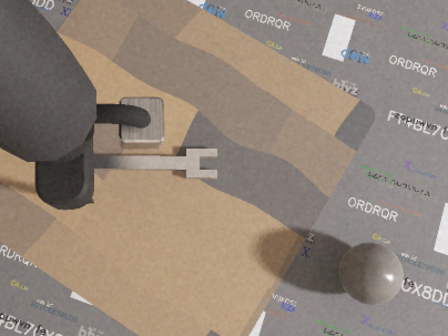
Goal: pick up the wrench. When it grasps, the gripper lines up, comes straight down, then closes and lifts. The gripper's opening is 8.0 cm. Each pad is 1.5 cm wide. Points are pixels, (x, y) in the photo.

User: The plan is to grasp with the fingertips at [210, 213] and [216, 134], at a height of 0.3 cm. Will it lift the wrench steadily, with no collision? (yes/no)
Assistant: yes
